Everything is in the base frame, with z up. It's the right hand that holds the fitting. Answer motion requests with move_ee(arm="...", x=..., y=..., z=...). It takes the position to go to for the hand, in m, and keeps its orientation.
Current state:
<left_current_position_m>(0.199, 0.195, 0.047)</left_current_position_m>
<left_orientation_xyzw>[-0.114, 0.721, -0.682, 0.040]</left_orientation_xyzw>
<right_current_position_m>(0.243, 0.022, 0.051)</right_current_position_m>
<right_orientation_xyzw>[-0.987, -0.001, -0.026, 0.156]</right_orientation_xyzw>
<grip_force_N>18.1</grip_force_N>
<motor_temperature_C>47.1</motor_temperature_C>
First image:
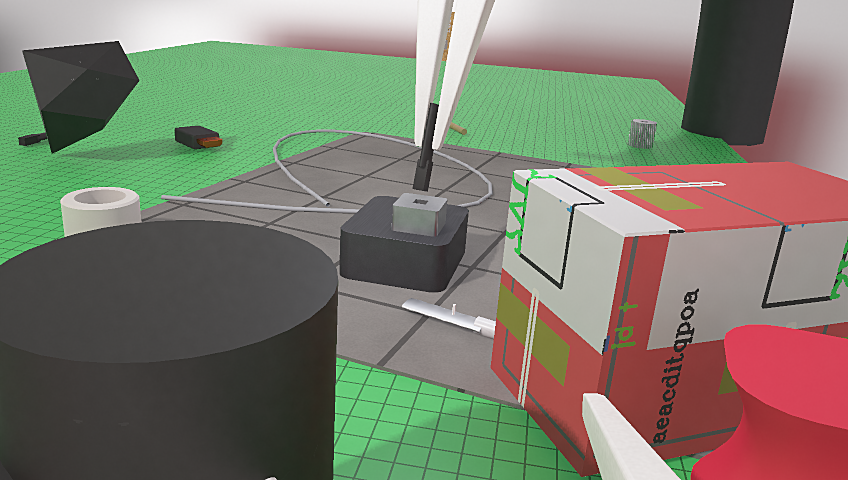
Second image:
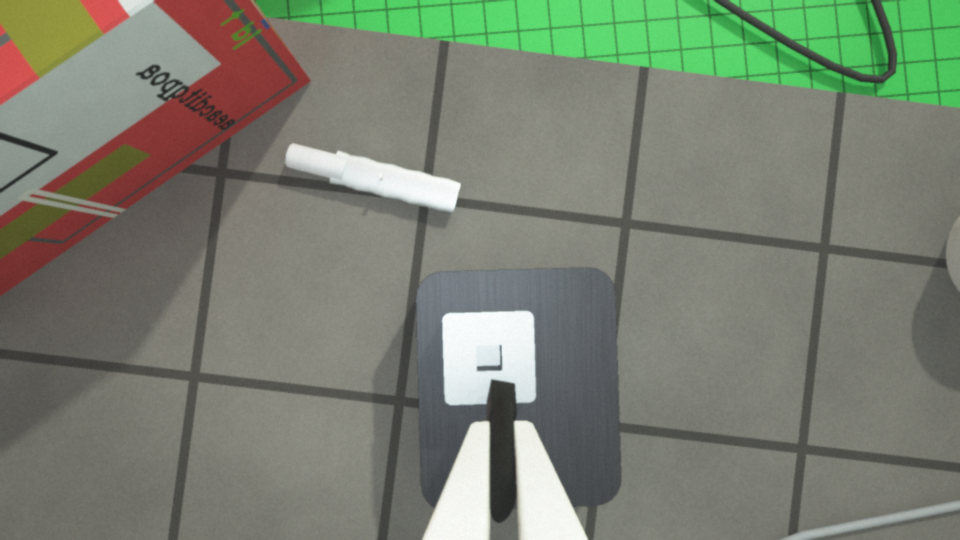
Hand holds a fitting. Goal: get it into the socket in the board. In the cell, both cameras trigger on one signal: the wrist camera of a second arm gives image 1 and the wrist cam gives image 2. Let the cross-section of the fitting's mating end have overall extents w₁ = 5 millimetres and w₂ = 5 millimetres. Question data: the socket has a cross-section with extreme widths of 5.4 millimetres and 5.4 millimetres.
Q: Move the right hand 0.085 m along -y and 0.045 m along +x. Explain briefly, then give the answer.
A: Now at (0.243, 0.022, 0.051)
Move by (0.045, -0.085, 0.000)
x: 0.243 + 0.045 = 0.288
y: 0.022 - 0.085 = -0.063
z: 0.051 + 0.000 = 0.051
=> move_ee(arm="right", x=0.288, y=-0.063, z=0.051)
